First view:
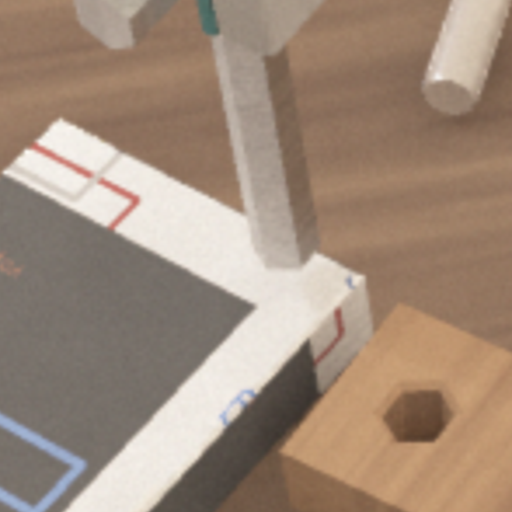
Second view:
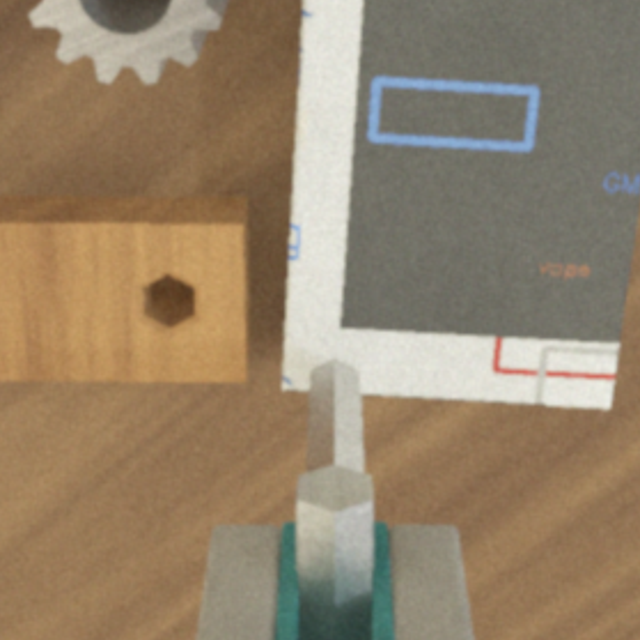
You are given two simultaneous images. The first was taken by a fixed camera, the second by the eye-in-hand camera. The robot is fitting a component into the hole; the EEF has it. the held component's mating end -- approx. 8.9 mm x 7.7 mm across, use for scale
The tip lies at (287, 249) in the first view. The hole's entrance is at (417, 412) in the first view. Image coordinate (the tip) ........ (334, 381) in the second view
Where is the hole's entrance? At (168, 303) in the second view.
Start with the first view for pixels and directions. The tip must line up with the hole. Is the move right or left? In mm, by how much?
12.8 mm right
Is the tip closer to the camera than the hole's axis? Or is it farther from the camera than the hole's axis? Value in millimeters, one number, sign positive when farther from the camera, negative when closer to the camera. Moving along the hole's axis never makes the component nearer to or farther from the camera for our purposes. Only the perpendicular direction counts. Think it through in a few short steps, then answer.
The first view: tip at (287, 249), hole at (417, 412)
The second view: tip at (334, 381), hole at (168, 303)
Let g be the gap along the axis, d the offset away from the first view's camera, and s the offset to the right in the first view
s ≈ -12.8 mm
In the first view it looks 23.4 mm out along the axis: 0.61 g + 0.79 d + 0.02 s = 23.4
In the second view it looks 27.7 mm across the axis (right is positive): 0.85 d - 0.53 s = 27.7
Solving: g = 6.9 mm, d = 24.6 mm
Answer: 24.6
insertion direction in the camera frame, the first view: [0.00, 0.71, 0.71]
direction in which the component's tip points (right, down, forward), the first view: [0.00, 0.71, 0.71]
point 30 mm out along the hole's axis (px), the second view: (142, 399)
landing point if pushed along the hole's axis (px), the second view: (334, 361)
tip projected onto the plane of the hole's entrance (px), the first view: (293, 282)
